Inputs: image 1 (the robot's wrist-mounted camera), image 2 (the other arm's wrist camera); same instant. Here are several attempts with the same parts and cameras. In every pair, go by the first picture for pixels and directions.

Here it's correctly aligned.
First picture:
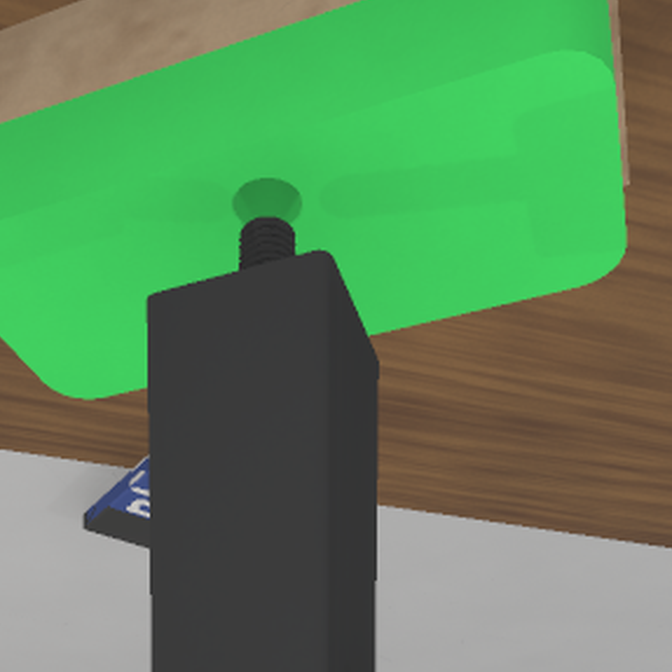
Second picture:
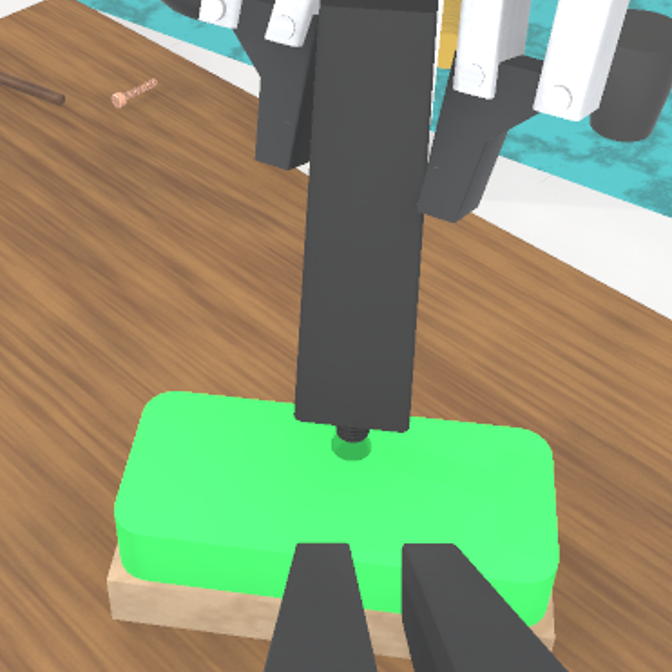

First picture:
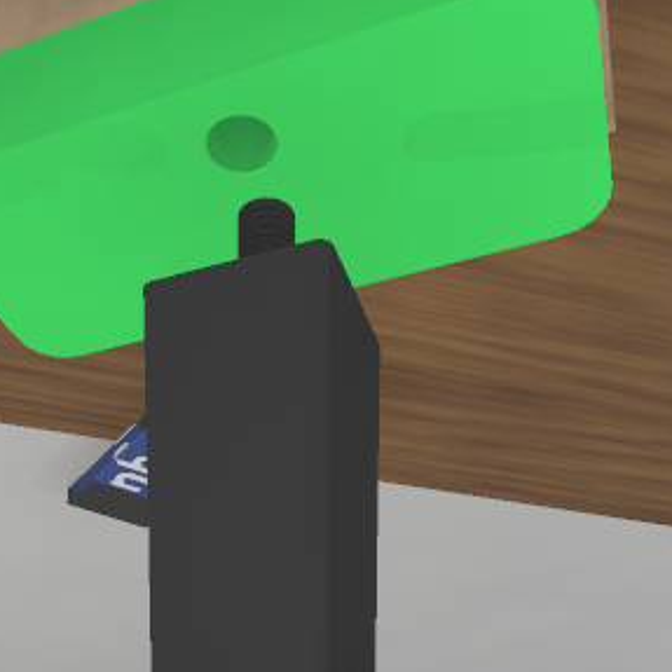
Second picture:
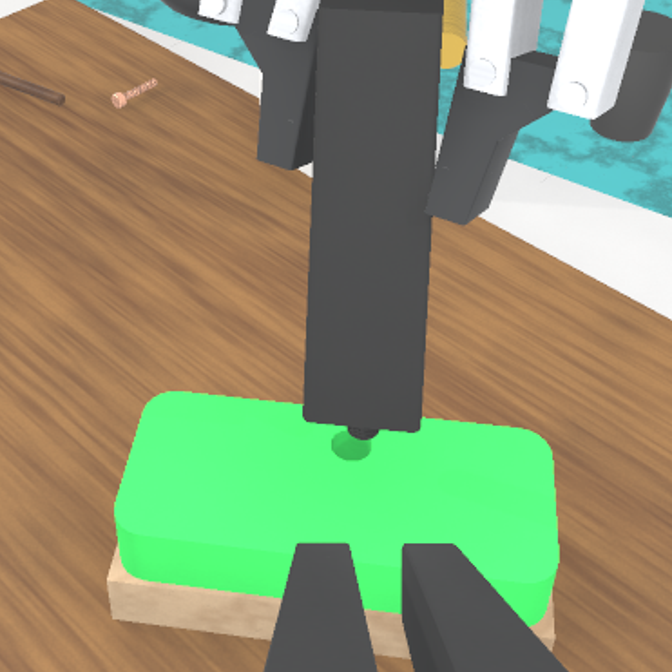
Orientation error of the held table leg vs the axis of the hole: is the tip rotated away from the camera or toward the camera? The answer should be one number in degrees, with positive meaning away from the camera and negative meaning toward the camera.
-3
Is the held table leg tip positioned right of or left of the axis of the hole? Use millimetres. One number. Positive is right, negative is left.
+3.4
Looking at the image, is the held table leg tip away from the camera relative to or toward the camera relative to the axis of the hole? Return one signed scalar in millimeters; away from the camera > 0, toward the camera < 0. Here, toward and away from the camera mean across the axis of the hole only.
+1.7
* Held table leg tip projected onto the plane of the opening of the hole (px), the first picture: (266, 156)
